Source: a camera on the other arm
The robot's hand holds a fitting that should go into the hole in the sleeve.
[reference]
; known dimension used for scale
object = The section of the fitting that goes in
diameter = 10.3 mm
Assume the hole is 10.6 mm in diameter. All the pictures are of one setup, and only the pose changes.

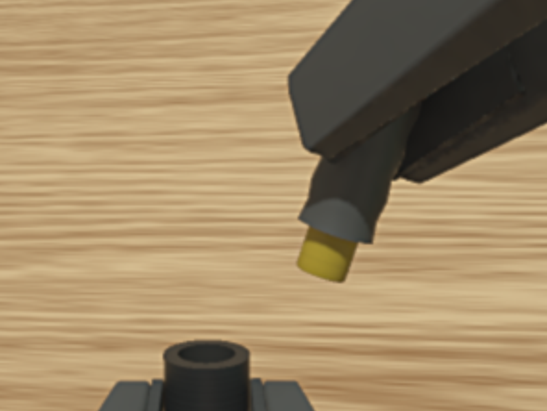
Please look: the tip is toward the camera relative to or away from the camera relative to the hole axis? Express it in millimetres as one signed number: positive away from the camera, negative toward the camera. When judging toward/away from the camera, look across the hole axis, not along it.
16.3

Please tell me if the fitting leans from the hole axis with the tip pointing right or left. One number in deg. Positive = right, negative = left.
-17.9
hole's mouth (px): [206, 353]
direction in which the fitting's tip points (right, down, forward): [-0.30, 0.94, 0.15]

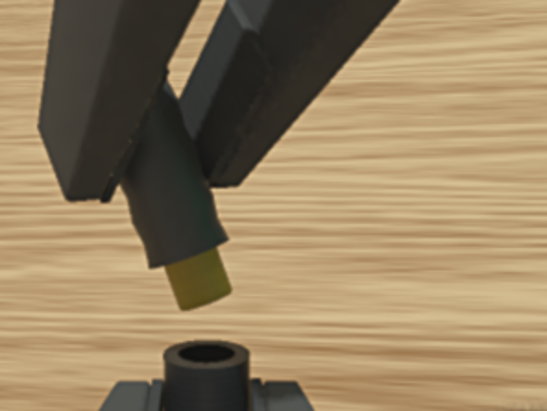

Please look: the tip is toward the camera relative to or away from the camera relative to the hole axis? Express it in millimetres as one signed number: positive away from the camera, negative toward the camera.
0.0

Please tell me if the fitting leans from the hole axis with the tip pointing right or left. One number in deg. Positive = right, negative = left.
19.7
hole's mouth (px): [206, 353]
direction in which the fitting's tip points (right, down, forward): [0.34, 0.94, 0.04]

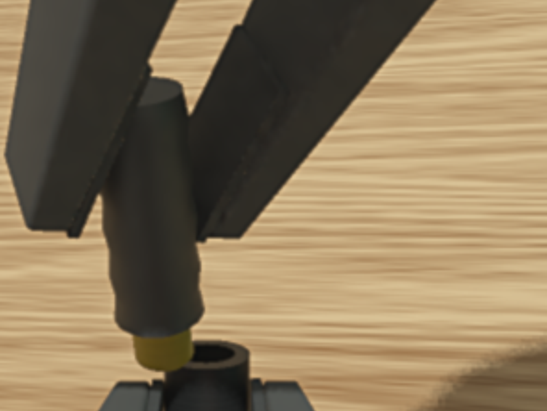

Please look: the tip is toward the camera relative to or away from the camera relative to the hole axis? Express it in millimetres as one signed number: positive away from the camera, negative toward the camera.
-5.0

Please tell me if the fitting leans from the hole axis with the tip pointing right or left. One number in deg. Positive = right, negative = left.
3.9
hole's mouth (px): [206, 353]
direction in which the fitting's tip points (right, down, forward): [0.07, 0.89, 0.45]

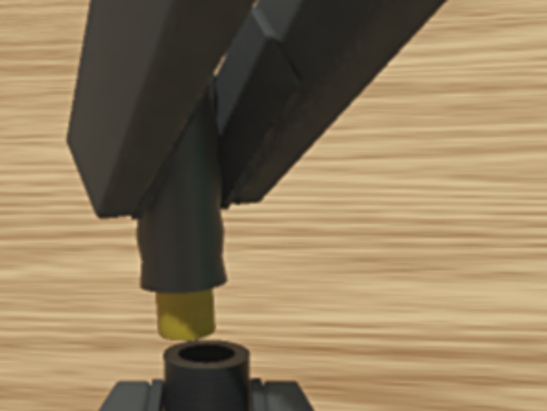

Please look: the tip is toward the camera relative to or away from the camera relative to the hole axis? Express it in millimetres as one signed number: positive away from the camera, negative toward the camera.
-3.4

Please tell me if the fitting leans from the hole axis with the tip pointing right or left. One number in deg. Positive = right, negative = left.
3.2
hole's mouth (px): [206, 353]
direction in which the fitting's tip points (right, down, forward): [0.06, 0.99, 0.14]

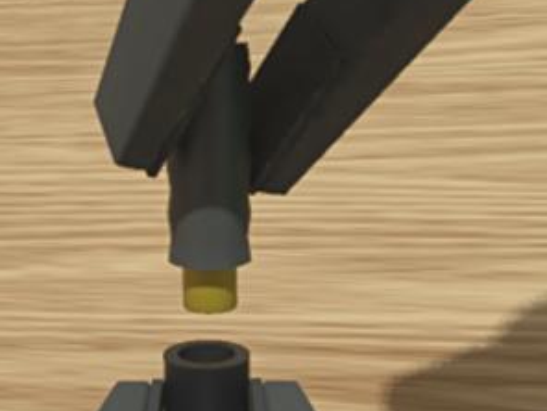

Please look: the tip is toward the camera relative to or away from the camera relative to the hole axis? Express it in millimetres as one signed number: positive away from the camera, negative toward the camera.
5.2

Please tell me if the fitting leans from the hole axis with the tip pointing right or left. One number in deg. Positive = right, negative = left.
0.3
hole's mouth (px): [206, 353]
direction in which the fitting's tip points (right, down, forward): [0.01, 0.98, 0.19]

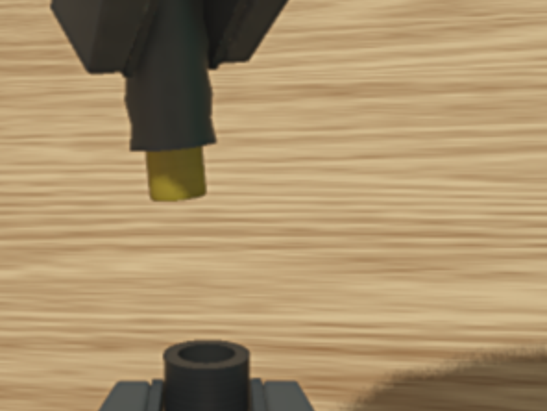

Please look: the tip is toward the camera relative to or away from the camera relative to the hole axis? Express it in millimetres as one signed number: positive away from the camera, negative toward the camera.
1.1

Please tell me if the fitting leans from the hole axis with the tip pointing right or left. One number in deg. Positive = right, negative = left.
4.8
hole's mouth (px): [206, 353]
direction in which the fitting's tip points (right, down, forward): [0.09, 0.98, 0.16]

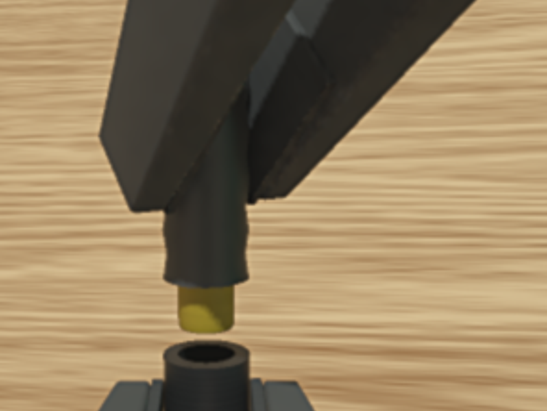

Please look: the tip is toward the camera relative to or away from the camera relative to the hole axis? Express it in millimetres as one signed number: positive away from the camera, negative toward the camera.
0.0

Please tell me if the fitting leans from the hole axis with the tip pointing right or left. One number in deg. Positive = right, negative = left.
0.0
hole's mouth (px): [206, 353]
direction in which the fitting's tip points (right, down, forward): [0.01, 0.99, 0.16]

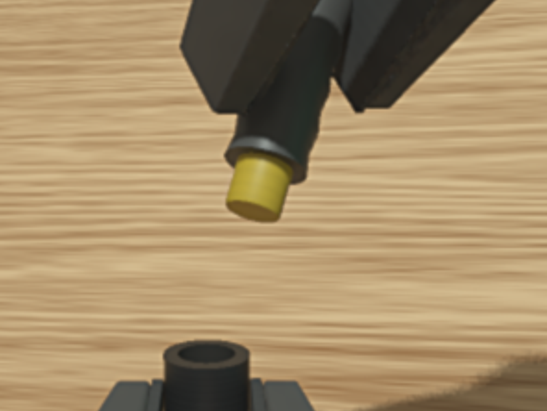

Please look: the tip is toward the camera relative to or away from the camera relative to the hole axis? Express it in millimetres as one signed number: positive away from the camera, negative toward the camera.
0.4

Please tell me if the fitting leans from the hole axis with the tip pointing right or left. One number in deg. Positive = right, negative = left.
-16.0
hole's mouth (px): [206, 353]
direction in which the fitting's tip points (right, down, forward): [-0.28, 0.91, -0.31]
